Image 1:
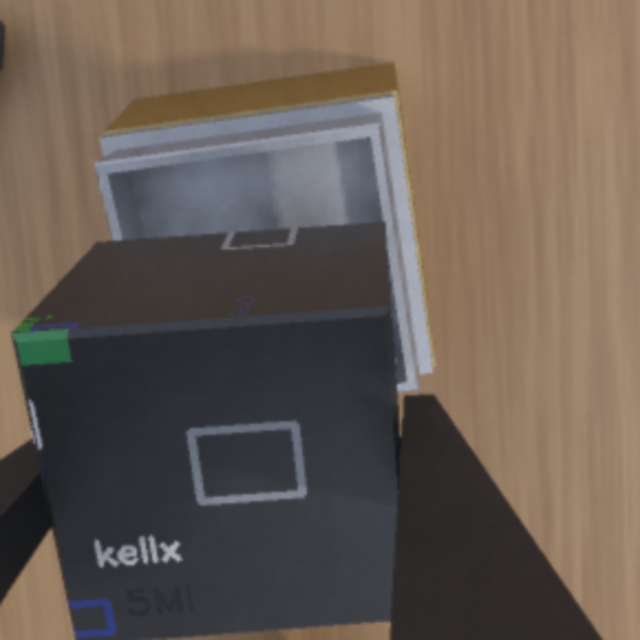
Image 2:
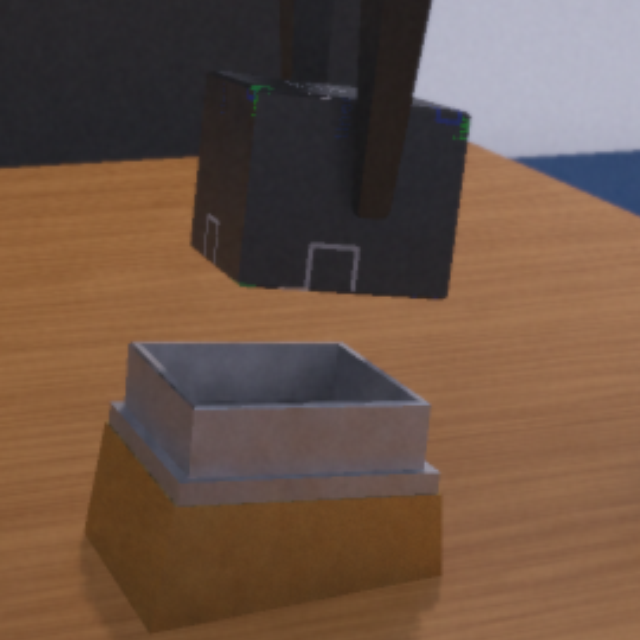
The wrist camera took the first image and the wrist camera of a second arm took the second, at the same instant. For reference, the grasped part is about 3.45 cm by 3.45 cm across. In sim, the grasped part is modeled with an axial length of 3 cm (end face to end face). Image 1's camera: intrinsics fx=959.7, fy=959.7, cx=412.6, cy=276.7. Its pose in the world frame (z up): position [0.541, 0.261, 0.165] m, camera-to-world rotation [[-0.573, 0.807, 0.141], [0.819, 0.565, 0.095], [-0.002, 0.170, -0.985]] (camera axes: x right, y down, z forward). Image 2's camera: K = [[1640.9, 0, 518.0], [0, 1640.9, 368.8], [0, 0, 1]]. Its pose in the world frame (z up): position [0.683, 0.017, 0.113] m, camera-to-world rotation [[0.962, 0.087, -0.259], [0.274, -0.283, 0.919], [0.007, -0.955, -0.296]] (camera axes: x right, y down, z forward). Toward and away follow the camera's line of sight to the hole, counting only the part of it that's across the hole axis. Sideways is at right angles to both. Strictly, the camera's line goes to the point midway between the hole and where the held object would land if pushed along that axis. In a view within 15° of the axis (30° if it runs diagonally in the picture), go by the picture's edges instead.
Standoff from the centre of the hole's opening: 17 mm
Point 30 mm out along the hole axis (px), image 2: (290, 193)
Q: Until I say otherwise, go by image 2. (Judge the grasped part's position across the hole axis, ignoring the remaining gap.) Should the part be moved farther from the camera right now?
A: No
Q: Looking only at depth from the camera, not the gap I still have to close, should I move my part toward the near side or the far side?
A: Toward the near side.
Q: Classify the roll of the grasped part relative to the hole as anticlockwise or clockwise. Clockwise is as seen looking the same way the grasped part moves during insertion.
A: Clockwise
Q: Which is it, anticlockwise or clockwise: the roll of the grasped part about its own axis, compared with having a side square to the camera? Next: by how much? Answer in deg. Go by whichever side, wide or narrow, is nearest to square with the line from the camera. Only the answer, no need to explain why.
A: 17.2° anticlockwise
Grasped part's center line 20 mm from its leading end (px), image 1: (238, 437)
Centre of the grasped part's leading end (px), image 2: (314, 274)
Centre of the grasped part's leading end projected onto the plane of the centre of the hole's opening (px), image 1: (274, 318)
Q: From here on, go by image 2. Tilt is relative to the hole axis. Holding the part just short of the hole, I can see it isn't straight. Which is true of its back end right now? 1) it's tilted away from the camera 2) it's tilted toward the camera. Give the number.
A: 1
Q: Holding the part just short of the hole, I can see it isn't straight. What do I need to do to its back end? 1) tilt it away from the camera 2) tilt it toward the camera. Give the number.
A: 2
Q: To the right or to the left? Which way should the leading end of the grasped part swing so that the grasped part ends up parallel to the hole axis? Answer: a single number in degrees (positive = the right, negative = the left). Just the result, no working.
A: 1.4
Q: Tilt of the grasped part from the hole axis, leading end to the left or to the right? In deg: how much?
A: 1.4° left
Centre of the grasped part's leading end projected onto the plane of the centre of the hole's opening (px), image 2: (305, 370)
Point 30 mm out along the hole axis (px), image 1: (226, 361)
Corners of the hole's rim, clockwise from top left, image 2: (140, 344), (338, 343), (418, 400), (201, 404)
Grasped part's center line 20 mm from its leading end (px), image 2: (328, 154)
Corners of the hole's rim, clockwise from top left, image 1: (107, 173), (370, 136), (407, 382), (163, 415)
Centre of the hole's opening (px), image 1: (262, 281)
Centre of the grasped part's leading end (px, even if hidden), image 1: (258, 361)
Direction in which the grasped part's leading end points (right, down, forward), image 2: [-0.14, 0.97, 0.20]
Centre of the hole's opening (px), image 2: (275, 371)
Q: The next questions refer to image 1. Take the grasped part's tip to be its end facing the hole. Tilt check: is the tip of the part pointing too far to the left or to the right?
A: left
